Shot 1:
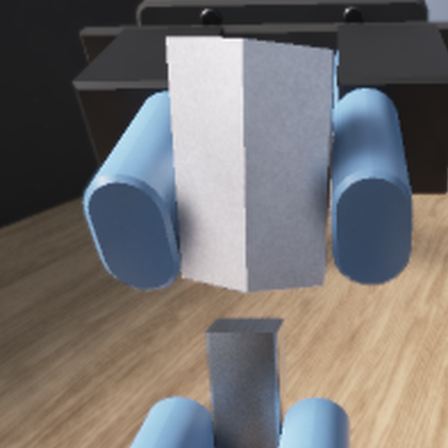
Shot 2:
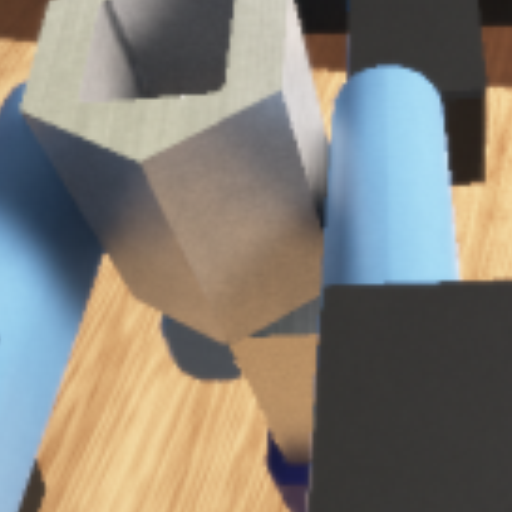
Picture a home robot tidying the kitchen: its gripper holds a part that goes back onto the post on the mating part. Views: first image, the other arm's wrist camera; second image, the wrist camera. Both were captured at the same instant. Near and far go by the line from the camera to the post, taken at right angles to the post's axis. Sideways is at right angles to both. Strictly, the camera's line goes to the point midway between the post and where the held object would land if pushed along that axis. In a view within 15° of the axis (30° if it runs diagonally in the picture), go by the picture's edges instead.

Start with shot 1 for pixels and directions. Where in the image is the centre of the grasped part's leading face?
(258, 273)
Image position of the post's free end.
(246, 325)
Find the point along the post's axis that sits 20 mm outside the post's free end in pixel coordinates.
(239, 210)
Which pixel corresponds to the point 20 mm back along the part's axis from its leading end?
(257, 150)
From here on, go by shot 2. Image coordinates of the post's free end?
(276, 287)
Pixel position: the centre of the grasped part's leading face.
(240, 242)
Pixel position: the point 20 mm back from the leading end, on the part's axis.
(198, 138)
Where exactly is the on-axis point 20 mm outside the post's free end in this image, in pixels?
(250, 210)
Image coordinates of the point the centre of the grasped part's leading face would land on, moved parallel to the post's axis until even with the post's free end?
(253, 276)
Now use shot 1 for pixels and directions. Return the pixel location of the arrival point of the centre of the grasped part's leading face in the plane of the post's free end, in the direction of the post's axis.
(261, 327)
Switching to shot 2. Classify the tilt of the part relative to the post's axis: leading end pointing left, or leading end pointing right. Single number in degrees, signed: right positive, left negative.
1
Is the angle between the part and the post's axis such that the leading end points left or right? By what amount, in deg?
Right, 1°
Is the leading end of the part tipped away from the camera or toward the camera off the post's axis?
Toward
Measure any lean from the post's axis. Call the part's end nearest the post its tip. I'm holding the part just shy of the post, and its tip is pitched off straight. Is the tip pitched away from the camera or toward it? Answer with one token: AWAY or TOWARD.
TOWARD
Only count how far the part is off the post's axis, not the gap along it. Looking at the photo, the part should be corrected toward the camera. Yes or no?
Yes
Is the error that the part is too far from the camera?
Yes
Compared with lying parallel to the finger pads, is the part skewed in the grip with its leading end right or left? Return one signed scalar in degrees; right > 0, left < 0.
5
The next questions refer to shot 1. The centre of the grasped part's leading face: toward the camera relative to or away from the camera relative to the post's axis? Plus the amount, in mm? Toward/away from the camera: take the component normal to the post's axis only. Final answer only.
Toward, 2.1 mm
